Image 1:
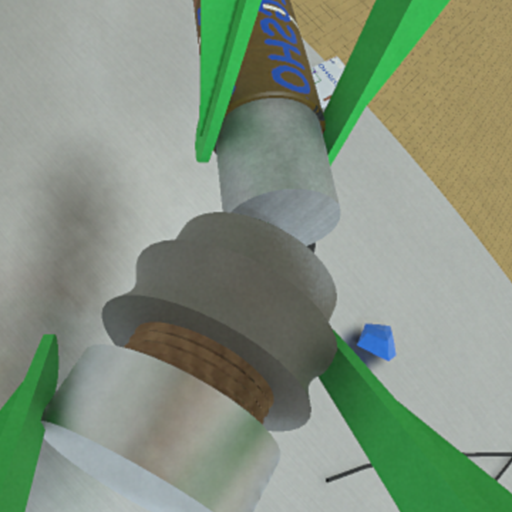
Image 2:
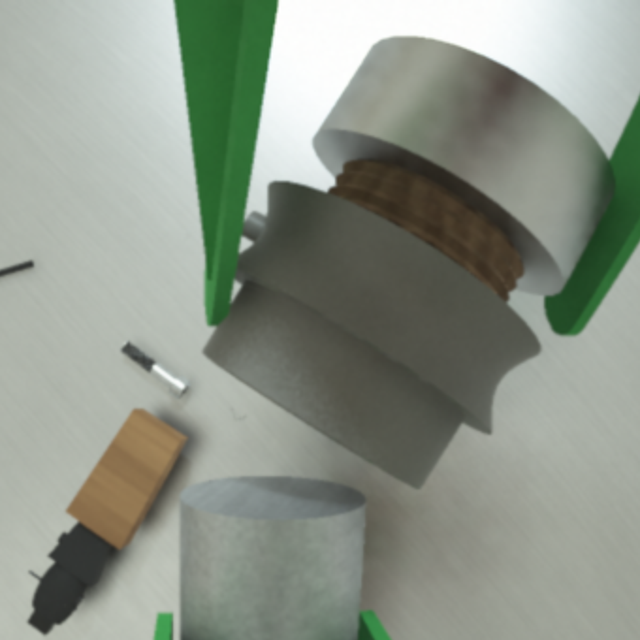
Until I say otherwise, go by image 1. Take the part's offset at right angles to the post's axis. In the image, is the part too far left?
Yes
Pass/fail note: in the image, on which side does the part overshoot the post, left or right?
Left
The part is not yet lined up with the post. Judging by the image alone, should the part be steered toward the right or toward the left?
Toward the right
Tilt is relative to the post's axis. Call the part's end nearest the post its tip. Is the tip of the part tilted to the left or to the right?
The tip is tilted to the right.
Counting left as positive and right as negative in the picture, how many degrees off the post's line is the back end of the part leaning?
29°
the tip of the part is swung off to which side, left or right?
right
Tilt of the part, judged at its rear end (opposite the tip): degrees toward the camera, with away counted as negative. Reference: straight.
12°
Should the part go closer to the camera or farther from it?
Closer
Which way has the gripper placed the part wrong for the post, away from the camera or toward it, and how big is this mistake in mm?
Away from the camera, 2.6 mm.
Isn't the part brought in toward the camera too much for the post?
No
